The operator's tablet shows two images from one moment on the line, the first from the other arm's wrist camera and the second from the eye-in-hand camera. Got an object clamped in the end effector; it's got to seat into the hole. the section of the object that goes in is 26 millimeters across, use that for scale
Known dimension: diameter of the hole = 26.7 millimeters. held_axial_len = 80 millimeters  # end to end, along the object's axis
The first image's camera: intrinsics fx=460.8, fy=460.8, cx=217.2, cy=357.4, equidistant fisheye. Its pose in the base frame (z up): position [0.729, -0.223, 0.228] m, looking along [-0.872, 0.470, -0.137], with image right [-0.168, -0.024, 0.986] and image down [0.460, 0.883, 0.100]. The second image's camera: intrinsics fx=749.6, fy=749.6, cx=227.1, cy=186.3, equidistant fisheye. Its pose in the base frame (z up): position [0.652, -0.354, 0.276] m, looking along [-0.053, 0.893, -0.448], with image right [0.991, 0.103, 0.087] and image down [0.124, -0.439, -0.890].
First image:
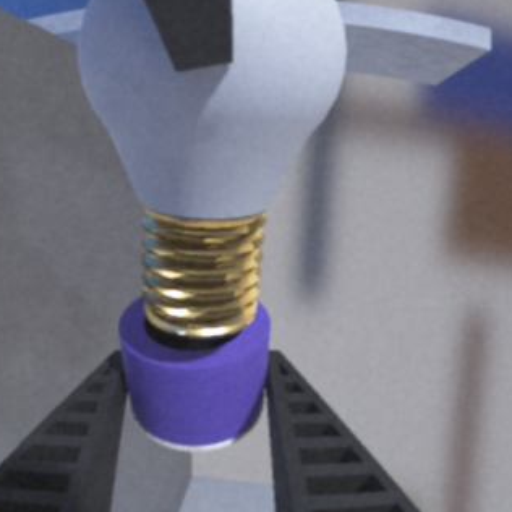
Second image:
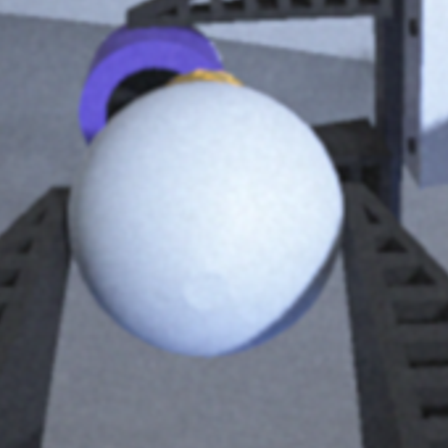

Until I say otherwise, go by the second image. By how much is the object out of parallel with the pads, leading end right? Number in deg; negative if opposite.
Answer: -2

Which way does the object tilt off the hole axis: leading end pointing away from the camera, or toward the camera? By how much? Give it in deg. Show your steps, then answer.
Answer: If it were straight, the object would be seen about 22° from end-on
It's seen about 19° from end-on
Its rear end leans 22 - 19 = 3° toward the camera, so its leading end points away from the camera
So: 3° away

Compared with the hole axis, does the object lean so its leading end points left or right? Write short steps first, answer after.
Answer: Leading end at (204, 117)
50 mm back along its center line: (205, 205)
If it were straight, that would be at (220, 216)
The difference has a component of 13.9 px left
At about 5.43 px/mm, that's 13.9 / 5.43 = 2.6 mm
Its rear end leans asin(2.6 / 50) = 3° that way, so its leading end points right
So: Right

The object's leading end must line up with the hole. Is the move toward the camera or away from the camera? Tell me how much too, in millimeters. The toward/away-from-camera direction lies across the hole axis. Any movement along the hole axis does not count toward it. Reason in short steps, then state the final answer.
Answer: The second image: leading end at (204, 117), hole at (155, 115)
The first image: leading end at (200, 309), hole at (194, 319)
Let g be the gap along the axis, d the offset away from the second image's camera, and s the offset to the right in the second image
s ≈ 12.3 mm
In the second image it looks 0.5 mm out along the axis: 0.36 g + 0.93 d - 0.08 s = 0.5
In the first image it looks 2.3 mm out along the axis: 0.83 g + 0.06 d - 0.55 s = 2.3
Solving: g = 11.1 mm, d = -2.7 mm
So: 2.7 mm away

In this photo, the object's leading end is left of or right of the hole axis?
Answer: Right

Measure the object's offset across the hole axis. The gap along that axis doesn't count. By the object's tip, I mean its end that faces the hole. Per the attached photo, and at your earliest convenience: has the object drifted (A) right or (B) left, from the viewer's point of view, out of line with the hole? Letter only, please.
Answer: A
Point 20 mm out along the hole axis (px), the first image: (191, 250)
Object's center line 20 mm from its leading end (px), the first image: (203, 225)
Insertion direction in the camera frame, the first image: [0.00, 0.78, 0.62]
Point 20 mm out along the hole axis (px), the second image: (155, 146)
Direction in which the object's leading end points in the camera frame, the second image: [-0.03, -0.40, 0.91]
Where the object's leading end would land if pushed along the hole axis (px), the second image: (202, 102)
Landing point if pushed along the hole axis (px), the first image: (201, 348)
